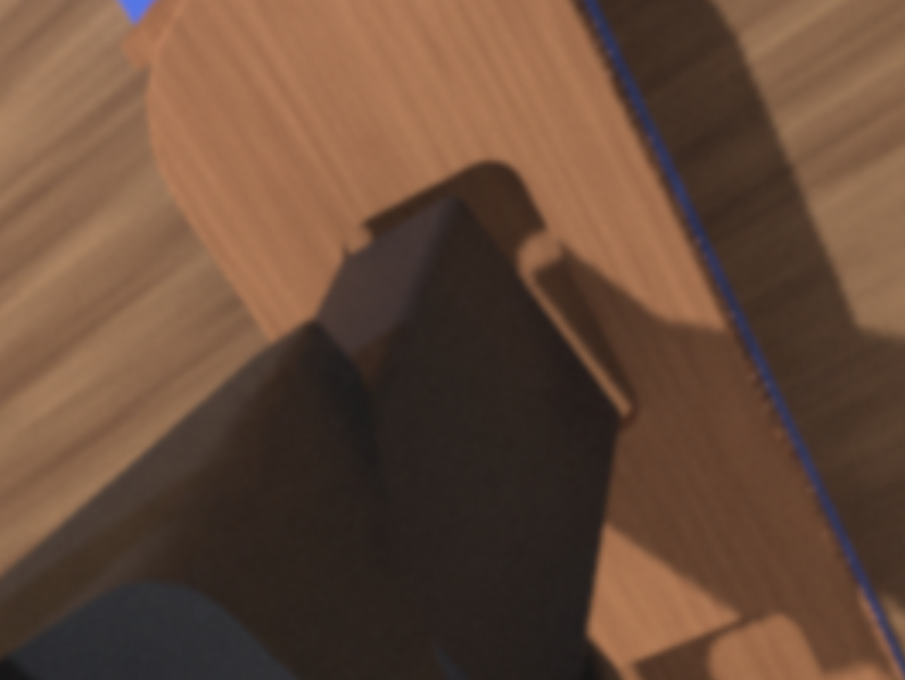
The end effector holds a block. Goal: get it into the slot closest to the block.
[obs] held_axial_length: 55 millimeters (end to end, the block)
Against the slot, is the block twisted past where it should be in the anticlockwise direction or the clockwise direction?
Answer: anticlockwise
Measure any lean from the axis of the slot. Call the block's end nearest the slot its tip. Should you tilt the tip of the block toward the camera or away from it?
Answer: away
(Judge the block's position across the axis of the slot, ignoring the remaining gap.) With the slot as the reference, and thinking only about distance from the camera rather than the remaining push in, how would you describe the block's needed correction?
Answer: Further from the camera
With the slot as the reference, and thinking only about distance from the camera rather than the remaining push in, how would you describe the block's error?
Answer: Closer to the camera than the target
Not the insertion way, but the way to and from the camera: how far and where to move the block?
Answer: 1 mm farther from the camera
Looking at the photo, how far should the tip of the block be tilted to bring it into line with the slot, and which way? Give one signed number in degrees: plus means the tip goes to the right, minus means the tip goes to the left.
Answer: -10.3°
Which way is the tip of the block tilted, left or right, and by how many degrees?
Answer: Right, 10.3 degrees
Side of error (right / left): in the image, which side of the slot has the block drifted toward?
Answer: Left
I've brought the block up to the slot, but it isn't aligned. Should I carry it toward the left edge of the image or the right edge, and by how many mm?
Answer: The right edge, 1 mm
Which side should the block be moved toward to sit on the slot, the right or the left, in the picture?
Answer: right
